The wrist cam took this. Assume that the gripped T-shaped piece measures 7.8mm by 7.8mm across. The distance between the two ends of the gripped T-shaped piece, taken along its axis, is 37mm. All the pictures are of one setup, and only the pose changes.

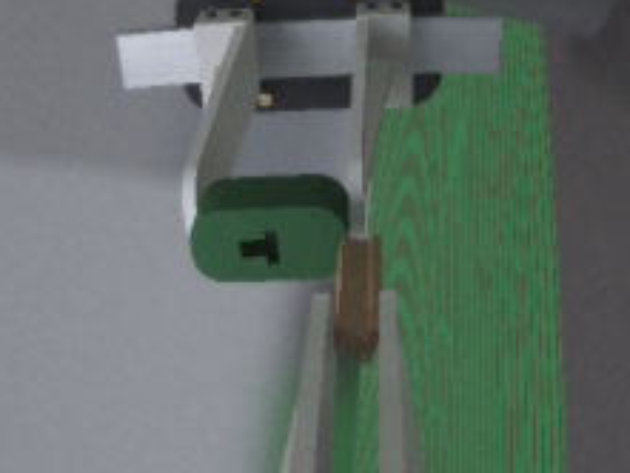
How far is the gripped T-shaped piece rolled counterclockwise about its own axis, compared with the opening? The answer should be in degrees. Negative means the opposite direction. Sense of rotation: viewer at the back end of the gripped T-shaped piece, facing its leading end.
-18

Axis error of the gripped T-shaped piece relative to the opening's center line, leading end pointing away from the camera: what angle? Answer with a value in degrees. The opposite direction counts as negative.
1

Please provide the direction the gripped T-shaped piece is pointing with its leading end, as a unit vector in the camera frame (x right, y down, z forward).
[-0.02, -0.62, 0.78]

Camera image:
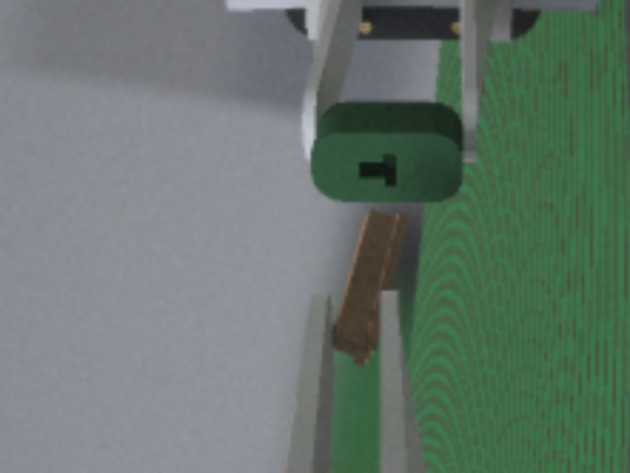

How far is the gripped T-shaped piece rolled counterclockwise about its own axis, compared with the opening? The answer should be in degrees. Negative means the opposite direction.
-26

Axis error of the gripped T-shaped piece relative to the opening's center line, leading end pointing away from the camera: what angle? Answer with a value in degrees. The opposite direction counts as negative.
-9

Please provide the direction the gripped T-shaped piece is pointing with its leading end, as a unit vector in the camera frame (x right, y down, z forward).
[0.16, -0.78, 0.61]
